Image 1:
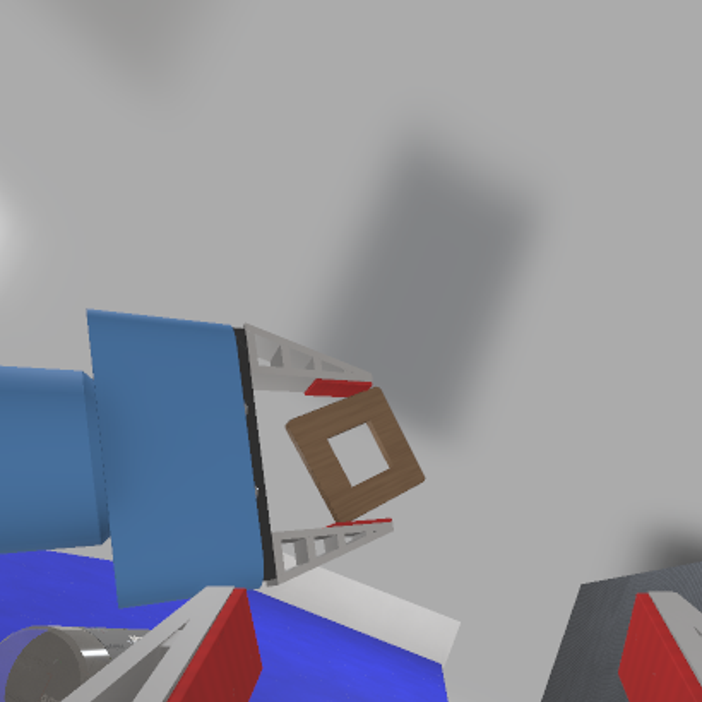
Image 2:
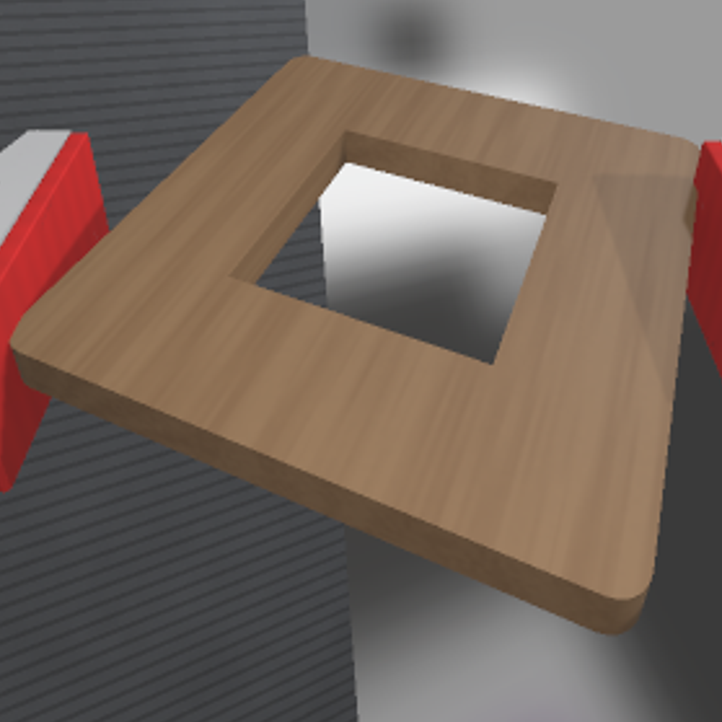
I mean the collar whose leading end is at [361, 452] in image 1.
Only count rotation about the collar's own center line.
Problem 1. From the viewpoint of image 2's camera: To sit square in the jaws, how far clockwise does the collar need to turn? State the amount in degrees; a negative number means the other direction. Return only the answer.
-22
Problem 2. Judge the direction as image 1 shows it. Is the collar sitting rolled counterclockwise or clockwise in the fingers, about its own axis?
counterclockwise
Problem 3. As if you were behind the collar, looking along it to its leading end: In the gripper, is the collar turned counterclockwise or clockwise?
clockwise
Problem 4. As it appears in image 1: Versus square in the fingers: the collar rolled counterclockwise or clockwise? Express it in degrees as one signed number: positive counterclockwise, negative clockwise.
22
